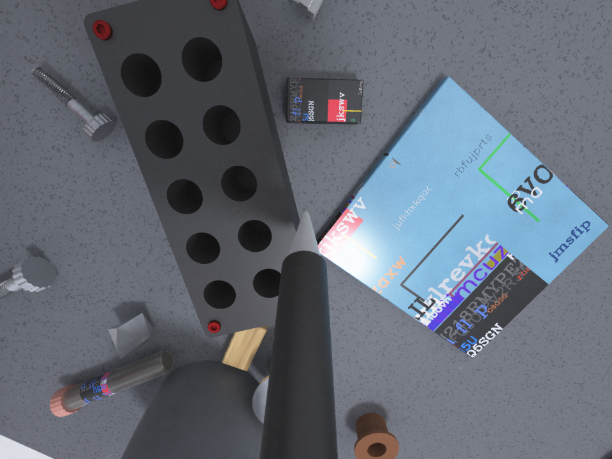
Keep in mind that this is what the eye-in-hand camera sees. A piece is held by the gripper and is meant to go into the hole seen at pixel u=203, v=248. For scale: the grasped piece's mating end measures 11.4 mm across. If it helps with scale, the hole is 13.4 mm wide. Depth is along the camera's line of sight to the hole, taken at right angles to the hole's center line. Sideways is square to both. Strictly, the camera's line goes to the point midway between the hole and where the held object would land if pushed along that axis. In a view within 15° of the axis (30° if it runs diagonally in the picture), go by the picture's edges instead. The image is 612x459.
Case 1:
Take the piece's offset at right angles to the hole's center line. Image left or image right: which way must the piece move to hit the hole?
Image left

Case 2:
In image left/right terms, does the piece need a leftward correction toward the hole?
Yes

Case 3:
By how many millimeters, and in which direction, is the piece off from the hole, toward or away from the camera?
30 mm toward the camera

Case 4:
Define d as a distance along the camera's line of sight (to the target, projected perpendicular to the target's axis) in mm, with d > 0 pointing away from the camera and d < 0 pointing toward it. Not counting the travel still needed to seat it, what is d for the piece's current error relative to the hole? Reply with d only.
-30

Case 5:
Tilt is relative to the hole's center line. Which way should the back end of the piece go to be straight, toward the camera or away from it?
Toward the camera, by 19°.

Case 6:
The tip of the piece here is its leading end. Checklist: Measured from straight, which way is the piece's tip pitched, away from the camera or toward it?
The tip is pitched 19° toward the camera.

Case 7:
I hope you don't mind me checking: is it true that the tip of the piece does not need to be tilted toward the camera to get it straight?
Yes
